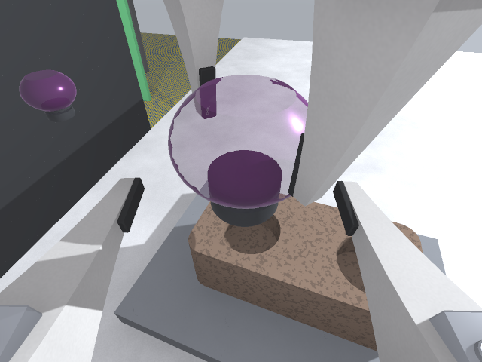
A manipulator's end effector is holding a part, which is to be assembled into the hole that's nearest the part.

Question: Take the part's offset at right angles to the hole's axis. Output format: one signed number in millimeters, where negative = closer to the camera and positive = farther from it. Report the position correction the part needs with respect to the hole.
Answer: 2

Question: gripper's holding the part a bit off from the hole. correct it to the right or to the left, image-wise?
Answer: to the right

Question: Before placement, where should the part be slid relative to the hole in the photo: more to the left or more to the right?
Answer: It should be slid more to the right.

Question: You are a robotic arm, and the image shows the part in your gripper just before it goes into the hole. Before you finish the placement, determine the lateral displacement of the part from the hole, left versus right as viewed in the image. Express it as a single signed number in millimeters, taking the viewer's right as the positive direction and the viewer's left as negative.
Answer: -4 mm
